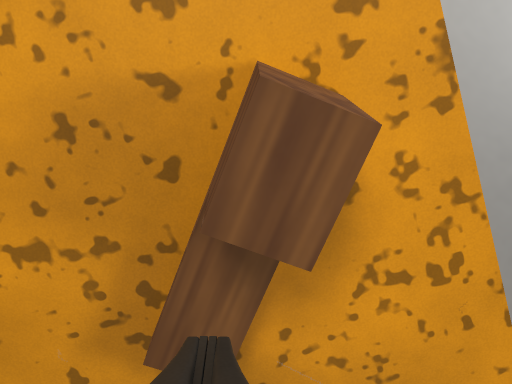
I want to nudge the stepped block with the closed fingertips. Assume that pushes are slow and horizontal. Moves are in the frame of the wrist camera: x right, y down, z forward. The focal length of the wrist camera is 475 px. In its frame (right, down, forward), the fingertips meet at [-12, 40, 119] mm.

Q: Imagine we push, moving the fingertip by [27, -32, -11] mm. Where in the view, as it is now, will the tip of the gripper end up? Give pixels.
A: [322, 227]

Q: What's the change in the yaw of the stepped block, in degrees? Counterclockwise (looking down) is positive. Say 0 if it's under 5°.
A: 16
